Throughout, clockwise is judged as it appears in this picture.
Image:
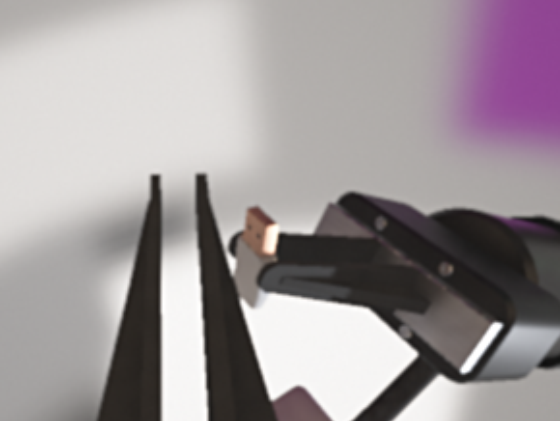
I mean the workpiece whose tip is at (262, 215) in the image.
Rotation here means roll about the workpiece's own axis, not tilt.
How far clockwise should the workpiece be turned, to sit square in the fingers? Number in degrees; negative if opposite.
0
